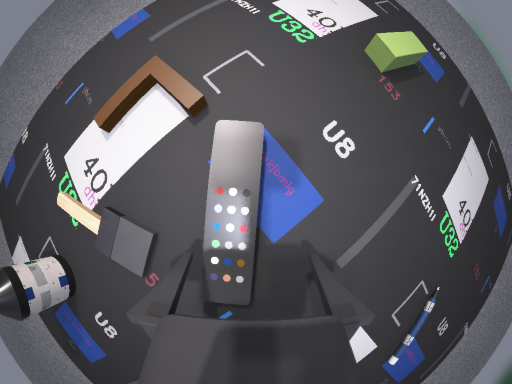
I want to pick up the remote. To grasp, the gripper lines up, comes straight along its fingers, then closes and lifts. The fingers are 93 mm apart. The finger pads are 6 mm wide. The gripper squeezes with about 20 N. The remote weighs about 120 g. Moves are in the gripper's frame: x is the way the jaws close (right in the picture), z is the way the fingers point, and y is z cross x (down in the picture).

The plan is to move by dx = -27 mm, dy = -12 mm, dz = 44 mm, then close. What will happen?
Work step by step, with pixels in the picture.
Open fingertips: (176, 215) and (271, 217)
Their height above the table: 8 mm
Way in: clear.
The fingers overlap it by 13 mm from their tips.
Width at the pads: 47 mm
Once gripped, the pads press on it about 5° from head-on.
Weight: about 120 g
Center of mass: (232, 213)
The pads can hold that.
Answer: It's held firmly, and lifts cleanly.
